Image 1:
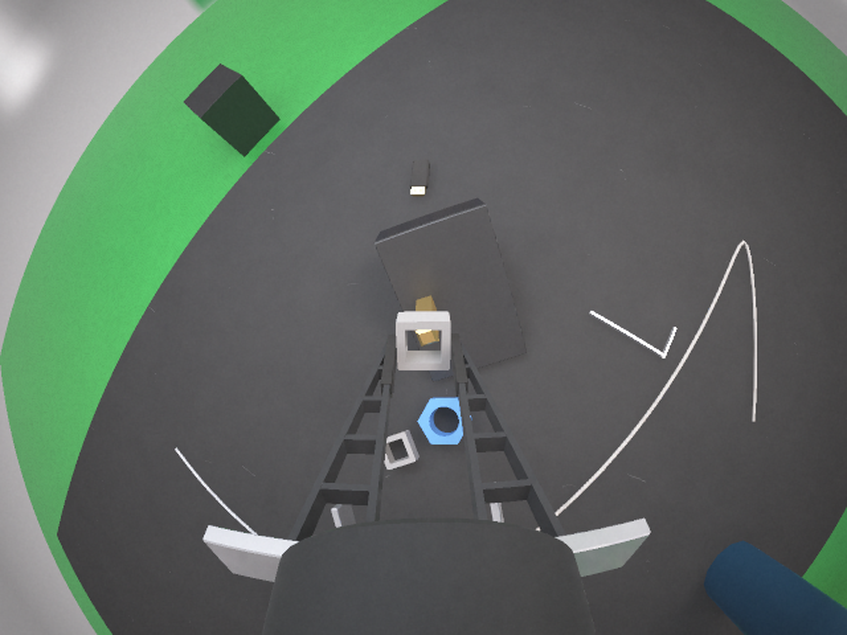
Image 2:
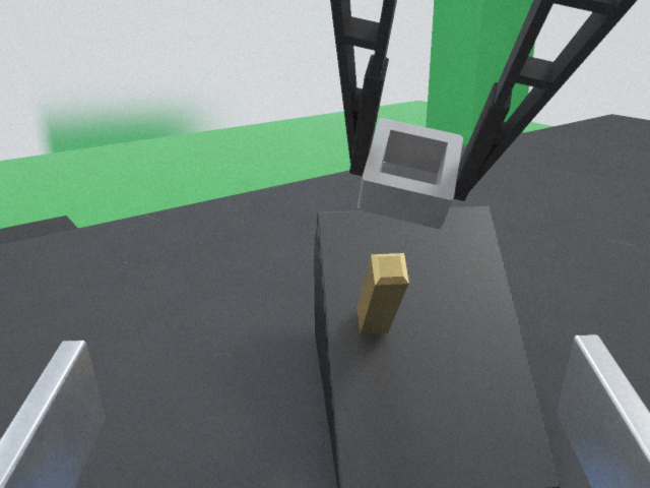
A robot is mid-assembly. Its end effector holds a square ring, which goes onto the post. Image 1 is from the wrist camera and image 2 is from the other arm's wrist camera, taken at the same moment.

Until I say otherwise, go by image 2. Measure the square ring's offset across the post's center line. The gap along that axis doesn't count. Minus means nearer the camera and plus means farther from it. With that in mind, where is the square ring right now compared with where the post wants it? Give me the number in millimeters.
+15.8 mm
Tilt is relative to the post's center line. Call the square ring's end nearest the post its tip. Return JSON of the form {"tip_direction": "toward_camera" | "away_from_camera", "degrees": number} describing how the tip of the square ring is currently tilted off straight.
{"tip_direction": "toward_camera", "degrees": 5}
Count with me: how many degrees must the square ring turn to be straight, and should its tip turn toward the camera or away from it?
5 degrees, away from the camera.
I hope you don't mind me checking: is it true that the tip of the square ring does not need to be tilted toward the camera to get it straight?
Yes
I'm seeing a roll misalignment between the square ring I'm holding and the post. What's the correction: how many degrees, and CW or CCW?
19° CCW
